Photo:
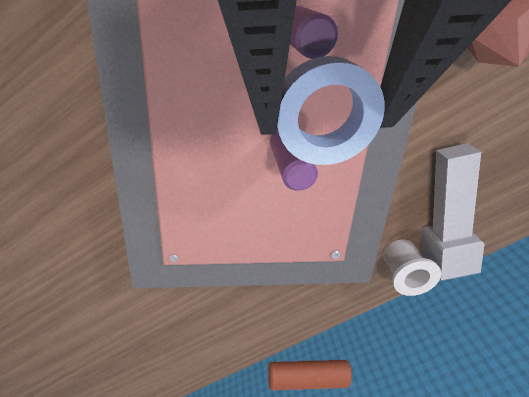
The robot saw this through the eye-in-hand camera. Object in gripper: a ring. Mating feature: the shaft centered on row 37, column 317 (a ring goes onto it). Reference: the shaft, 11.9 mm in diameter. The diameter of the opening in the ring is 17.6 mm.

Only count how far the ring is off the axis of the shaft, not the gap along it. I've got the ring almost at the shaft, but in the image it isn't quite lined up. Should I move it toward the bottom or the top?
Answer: top
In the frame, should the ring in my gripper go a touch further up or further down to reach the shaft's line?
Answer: up
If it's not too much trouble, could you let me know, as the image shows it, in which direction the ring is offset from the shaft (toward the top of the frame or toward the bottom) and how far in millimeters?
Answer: Toward the bottom of the frame, 18.2 mm
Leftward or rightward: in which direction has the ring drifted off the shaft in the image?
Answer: Rightward
